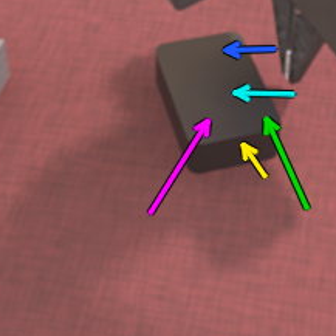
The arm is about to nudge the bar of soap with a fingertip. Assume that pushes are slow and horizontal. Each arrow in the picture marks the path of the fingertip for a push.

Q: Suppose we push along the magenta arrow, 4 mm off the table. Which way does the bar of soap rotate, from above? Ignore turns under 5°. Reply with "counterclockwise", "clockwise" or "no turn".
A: counterclockwise
